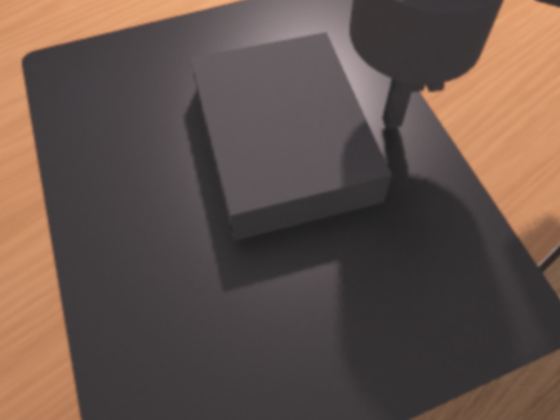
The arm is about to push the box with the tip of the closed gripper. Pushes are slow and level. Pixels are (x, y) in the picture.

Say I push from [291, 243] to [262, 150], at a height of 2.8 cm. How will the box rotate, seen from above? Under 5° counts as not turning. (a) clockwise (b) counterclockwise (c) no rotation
a
